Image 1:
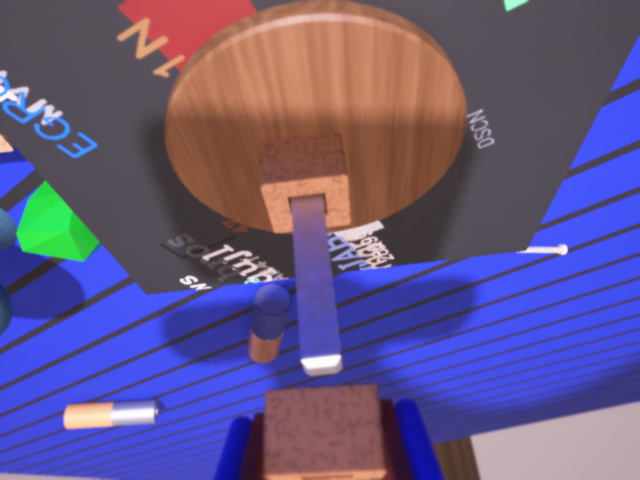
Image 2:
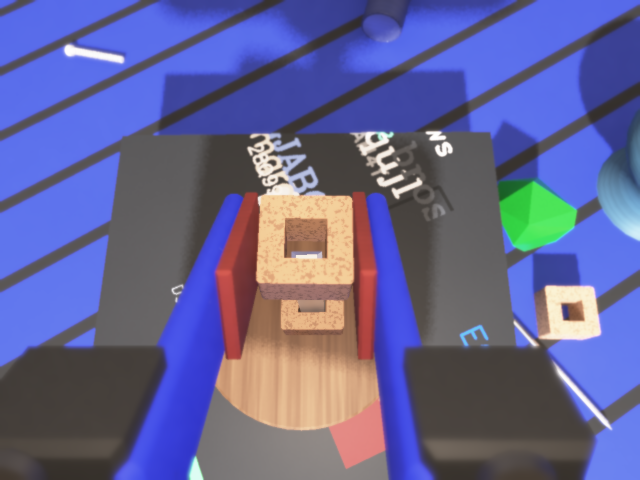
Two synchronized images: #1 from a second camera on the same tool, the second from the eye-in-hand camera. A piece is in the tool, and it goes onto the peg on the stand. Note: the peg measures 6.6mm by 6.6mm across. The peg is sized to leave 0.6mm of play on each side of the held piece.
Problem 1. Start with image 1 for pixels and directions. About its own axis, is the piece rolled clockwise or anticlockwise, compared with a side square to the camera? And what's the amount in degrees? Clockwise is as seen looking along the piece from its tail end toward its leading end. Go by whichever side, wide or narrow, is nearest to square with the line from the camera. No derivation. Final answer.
4 deg anticlockwise
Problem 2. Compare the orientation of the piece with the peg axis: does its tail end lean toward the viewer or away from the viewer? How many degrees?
3 deg away
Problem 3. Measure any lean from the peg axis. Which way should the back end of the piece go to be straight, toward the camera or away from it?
Toward the camera, by 3°.
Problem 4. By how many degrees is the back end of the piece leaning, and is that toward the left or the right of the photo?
3°, toward the left.
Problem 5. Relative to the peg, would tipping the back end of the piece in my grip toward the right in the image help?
Yes
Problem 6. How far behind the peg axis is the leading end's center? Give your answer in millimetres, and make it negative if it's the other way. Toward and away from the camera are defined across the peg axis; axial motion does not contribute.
0.0
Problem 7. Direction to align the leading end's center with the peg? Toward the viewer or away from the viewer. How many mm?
0.0 mm
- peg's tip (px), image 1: (322, 370)
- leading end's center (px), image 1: (324, 397)
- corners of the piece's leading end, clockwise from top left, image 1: (263, 388), (378, 382), (375, 404), (280, 410)
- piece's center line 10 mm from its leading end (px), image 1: (327, 464)
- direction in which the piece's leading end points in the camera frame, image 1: [-0.04, -0.87, 0.50]
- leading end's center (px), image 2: (305, 259)
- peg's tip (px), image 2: (306, 265)
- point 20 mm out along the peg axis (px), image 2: (300, 234)
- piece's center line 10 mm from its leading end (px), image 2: (305, 241)
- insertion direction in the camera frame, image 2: [0.02, 0.32, 0.95]
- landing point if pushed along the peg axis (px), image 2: (306, 264)
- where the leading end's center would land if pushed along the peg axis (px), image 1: (322, 370)
